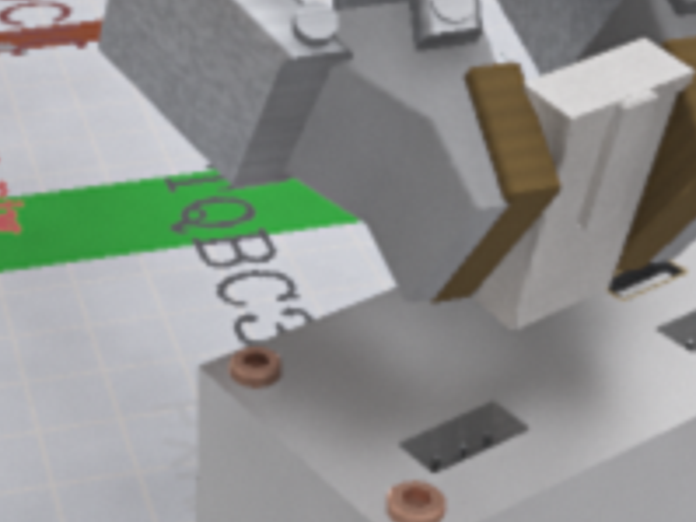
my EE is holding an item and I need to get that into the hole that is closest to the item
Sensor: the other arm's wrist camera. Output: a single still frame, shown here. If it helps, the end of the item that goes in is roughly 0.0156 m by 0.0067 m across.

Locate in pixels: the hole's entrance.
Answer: [464, 436]
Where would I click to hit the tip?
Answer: [542, 294]
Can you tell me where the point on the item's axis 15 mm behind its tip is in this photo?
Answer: [574, 191]
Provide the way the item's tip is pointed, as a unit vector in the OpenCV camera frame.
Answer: [-0.01, 0.66, 0.75]
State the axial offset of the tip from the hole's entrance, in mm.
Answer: 18
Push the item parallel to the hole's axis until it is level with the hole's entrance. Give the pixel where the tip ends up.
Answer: [519, 410]
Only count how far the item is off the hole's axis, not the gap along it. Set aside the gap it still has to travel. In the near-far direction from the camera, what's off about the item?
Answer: It's too far from the camera.
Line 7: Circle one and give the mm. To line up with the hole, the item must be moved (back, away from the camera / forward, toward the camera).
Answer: Forward, toward the camera, 7 mm
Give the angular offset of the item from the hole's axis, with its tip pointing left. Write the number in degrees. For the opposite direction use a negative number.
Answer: +5
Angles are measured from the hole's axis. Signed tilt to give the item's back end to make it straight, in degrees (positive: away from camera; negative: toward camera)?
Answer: +6°
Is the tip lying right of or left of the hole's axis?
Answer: Right
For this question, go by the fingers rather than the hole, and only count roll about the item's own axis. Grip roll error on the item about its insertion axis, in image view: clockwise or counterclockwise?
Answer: counterclockwise
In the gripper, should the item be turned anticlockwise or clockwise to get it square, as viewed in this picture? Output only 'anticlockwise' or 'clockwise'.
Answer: clockwise
